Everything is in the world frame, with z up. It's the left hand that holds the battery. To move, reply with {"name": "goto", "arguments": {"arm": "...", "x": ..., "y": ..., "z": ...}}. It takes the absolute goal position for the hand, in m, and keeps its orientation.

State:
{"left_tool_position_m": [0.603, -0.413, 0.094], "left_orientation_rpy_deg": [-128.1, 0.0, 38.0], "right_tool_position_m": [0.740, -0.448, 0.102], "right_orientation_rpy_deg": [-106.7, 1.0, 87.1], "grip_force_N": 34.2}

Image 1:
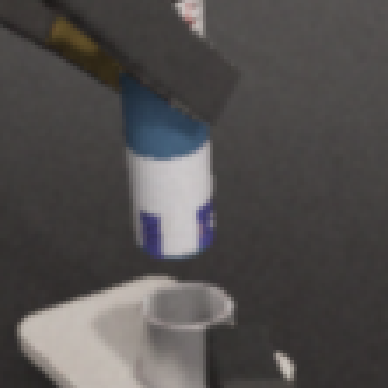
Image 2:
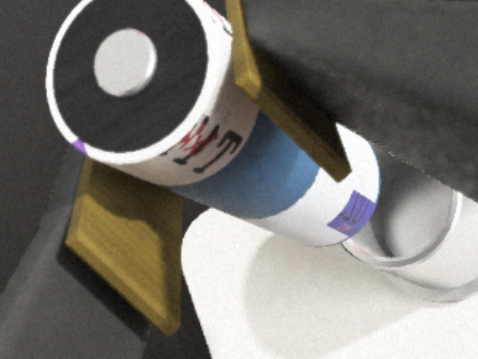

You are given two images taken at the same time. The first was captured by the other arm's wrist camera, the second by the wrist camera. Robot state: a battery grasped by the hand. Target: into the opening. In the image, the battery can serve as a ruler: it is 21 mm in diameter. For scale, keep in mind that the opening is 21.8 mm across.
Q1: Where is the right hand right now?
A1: [0.740, -0.448, 0.102]
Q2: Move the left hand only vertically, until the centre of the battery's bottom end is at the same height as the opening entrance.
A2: {"name": "goto", "arguments": {"arm": "left", "x": 0.603, "y": -0.413, "z": 0.075}}
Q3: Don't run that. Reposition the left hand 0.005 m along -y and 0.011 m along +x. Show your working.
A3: Now at [0.603, -0.413, 0.094]
Move by [0.011, -0.005, 0.000]
x: 0.603 + 0.011 = 0.614
y: -0.413 - 0.005 = -0.418
z: 0.094 + 0.000 = 0.094
Answer: {"name": "goto", "arguments": {"arm": "left", "x": 0.614, "y": -0.418, "z": 0.094}}
